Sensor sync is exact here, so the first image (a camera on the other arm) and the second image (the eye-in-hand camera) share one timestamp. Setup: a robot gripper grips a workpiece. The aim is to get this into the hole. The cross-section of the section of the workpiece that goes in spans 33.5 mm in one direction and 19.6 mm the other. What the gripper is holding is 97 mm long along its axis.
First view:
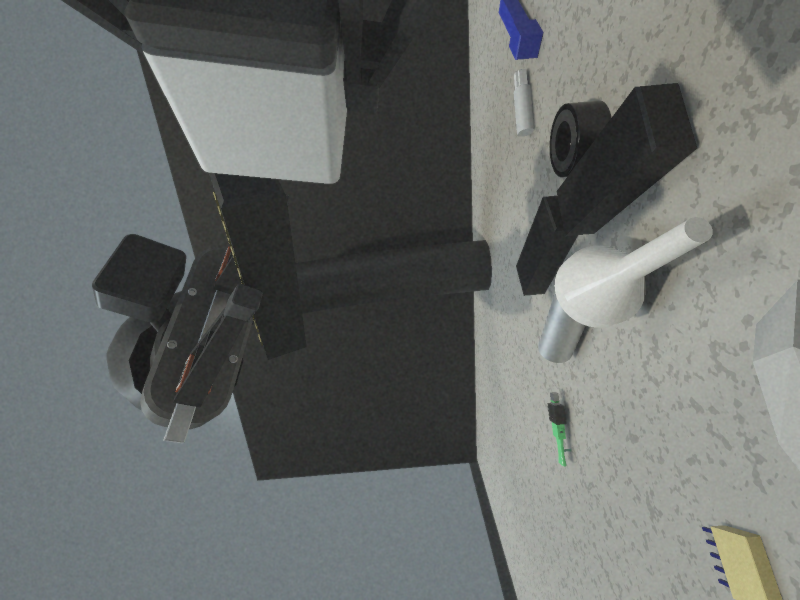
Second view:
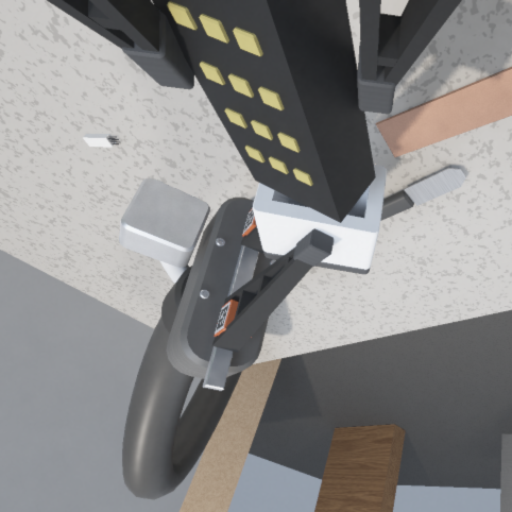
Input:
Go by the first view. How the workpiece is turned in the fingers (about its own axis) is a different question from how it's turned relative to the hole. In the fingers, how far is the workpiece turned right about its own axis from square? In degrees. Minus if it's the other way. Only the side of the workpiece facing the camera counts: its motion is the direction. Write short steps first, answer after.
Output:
Across its tip, its midline runs from [213, 171] to [267, 163]
Square in the fingers, that would run from [215, 163] to [267, 170]
So it's rolled about 29° right
=> 29
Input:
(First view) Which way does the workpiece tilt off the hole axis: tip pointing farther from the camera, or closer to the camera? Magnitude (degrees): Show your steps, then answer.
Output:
Tip at [241, 167]
50 mm back along its center line: [264, 269]
If it were straight, that would be at [270, 247]
The difference has a component of 22.1 px closer to the camera
At about 1.98 px/mm, that's 22.1 / 1.98 = 11.2 mm
Its tail end leans asin(11.2 / 50) = 13° that way, so its tip points farther from the camera
=> farther, 13°
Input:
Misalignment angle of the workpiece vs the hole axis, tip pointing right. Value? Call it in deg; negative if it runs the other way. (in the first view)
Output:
5
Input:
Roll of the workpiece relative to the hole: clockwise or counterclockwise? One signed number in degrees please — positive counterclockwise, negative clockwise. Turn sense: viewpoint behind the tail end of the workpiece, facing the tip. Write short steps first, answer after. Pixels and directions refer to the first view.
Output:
Across its tip, its midline runs from [213, 171] to [267, 163]
Matched to the hole, that would run from [214, 164] to [267, 169]
So it's rolled about 26° clockwise
=> -26
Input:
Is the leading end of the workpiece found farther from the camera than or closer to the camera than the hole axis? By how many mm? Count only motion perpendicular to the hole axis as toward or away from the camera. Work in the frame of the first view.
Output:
farther, 6.5 mm
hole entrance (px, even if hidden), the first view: [284, 110]
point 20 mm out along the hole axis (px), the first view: [294, 163]
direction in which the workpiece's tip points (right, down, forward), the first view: [0.12, -0.61, -0.79]
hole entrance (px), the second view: [323, 187]
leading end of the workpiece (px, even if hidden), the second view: [316, 182]
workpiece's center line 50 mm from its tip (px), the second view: [254, 15]
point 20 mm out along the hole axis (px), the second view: [324, 149]
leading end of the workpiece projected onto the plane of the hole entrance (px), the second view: [316, 224]
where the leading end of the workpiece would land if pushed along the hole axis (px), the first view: [217, 102]
